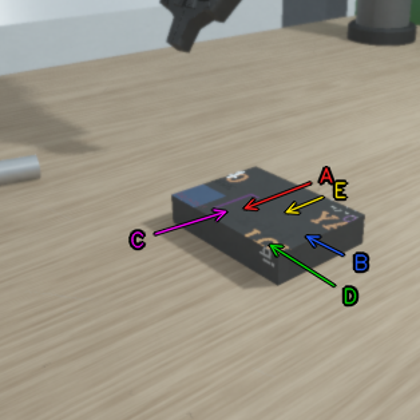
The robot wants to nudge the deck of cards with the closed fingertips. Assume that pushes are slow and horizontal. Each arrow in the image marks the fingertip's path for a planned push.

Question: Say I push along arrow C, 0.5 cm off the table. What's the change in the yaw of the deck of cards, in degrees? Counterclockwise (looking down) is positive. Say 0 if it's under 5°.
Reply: -33
